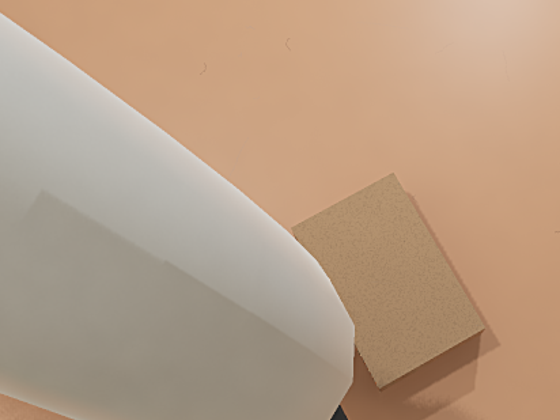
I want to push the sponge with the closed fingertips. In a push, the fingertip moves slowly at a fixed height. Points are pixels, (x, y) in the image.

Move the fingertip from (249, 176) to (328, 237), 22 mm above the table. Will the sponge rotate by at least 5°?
No
